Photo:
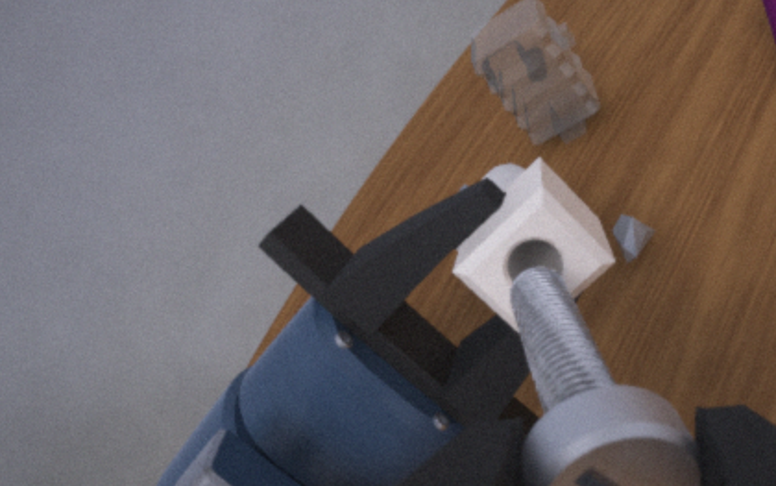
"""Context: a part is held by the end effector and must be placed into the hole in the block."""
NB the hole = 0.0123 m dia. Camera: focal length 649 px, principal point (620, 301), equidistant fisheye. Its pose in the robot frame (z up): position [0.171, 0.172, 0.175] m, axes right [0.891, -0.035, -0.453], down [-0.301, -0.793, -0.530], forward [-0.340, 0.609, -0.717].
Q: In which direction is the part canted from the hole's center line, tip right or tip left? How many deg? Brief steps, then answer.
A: Tip at (537, 292)
50 mm back along its center line: (600, 446)
If it were straight, that would be at (545, 433)
The difference has a component of 54.3 px right
At about 7.43 px/mm, that's 54.3 / 7.43 = 7.3 mm
Its rear end leans asin(7.3 / 50) = 8° that way, so its tip points left
=> left, 8°

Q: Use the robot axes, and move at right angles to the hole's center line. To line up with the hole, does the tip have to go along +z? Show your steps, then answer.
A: Move right ≈ -0.2 mm, along [0.85, 0.08, -0.52]
Move farther from the camera ≈ -1.6 mm, along [-0.41, -0.50, -0.76]
z: -0.2 × -0.52 + -1.6 × -0.76 = 1.3 mm
=> yes

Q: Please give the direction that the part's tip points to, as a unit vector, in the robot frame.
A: [-0.41, 0.87, -0.26]

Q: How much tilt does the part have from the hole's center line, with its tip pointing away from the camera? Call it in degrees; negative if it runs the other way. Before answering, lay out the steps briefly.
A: Tip at (537, 292)
50 mm back along its center line: (600, 446)
If it were straight, that would be at (545, 433)
The difference has a component of 19.5 px farther from the camera
At about 6.07 px/mm, that's 19.5 / 6.07 = 3.2 mm
Its rear end leans asin(3.2 / 50) = 4° that way, so its tip points closer to the camera
=> -4

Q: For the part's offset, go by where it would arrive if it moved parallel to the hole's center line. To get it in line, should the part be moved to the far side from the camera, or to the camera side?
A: To the camera side, 1.6 mm.

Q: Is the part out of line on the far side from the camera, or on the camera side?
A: On the far side from the camera, 1.6 mm.

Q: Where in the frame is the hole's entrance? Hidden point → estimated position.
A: (535, 267)

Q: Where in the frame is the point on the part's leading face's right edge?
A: (565, 289)

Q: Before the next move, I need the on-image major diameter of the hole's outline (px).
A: 57 px

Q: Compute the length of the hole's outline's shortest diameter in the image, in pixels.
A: 53 px

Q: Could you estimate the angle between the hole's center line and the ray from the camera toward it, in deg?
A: 20°

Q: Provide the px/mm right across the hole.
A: 4.6

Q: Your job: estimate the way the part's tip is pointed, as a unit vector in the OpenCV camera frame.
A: [-0.28, -0.43, 0.86]

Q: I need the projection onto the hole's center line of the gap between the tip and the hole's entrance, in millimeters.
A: 10.6 mm

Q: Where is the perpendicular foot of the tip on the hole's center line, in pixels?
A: (536, 285)

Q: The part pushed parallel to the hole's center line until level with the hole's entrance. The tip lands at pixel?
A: (536, 274)

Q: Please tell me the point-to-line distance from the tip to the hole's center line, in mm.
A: 1.6 mm
